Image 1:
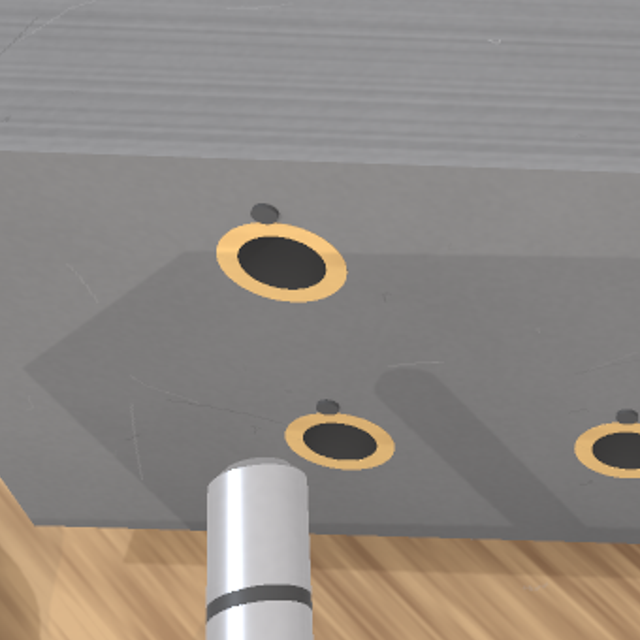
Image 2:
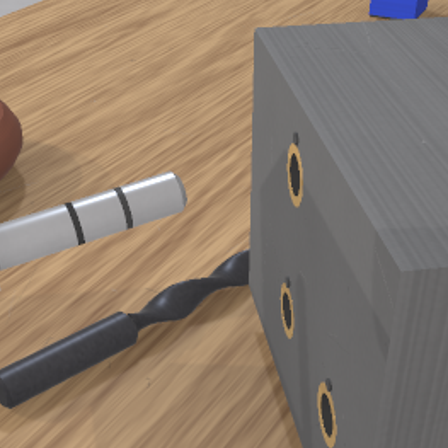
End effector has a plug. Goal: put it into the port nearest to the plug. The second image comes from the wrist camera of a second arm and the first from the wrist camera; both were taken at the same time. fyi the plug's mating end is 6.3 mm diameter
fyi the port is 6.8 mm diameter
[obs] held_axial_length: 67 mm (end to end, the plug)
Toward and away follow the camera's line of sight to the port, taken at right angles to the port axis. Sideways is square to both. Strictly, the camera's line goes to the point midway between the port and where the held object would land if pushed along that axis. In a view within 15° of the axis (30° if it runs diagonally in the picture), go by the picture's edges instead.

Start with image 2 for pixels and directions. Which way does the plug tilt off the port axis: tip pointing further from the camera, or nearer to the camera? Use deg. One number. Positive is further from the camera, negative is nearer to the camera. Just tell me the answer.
+9

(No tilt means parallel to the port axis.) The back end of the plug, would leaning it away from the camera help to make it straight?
Yes
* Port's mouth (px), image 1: (282, 263)

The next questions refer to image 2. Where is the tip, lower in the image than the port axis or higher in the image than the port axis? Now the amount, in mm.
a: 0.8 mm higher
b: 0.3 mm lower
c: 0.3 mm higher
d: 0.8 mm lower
d

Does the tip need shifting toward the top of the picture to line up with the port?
Yes
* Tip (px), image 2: (181, 189)
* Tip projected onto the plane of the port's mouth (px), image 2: (299, 179)
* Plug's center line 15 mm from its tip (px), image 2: (87, 219)
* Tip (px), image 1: (257, 472)
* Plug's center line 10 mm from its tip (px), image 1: (259, 619)
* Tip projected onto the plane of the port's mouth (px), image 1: (319, 258)

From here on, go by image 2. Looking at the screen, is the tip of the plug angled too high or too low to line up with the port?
Too high

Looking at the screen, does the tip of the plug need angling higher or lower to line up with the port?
Lower

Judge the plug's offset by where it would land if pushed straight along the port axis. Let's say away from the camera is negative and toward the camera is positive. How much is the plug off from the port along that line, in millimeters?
+3.0 mm

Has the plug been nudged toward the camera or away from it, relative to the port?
Toward it
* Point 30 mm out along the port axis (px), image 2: (103, 190)
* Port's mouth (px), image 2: (294, 175)
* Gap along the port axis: 18.4 mm

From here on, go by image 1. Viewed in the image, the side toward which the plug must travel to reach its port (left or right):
Left

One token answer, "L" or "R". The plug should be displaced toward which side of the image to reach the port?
L
